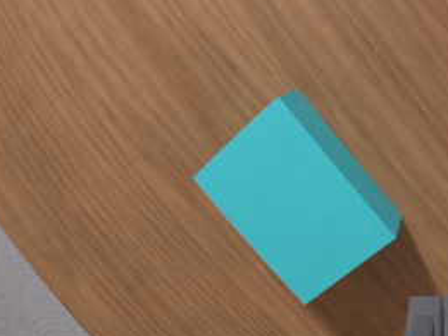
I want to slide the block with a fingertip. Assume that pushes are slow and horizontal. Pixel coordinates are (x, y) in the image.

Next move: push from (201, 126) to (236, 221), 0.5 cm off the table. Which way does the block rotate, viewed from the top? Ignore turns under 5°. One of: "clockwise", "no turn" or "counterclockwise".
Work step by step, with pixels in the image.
In the image, it goes mostly down.
The center of mass is at (299, 197). Projected to the push's height, it's at (304, 190).
The push's line passes left of the center of mass.
Pushing down, left of the center of mass, turns it counterclockwise.
Answer: counterclockwise
